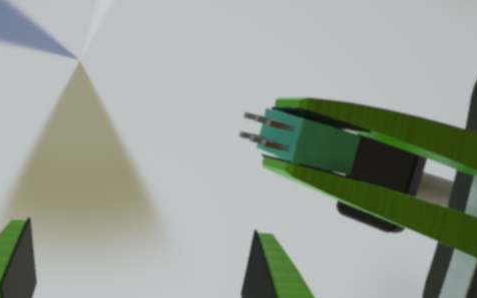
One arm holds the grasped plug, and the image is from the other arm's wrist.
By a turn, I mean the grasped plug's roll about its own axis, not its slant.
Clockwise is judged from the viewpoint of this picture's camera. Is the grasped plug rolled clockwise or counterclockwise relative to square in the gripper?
Clockwise
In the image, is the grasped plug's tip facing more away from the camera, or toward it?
Toward
